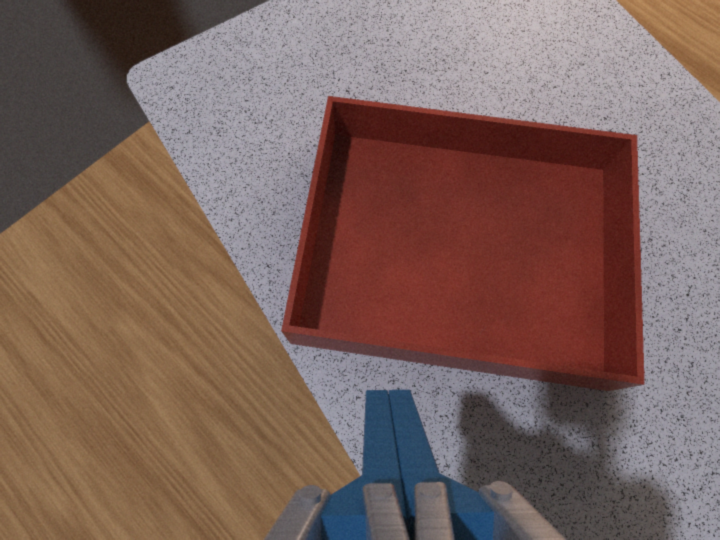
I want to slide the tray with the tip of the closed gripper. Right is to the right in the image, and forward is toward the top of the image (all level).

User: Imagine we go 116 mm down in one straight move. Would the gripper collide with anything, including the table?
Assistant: No
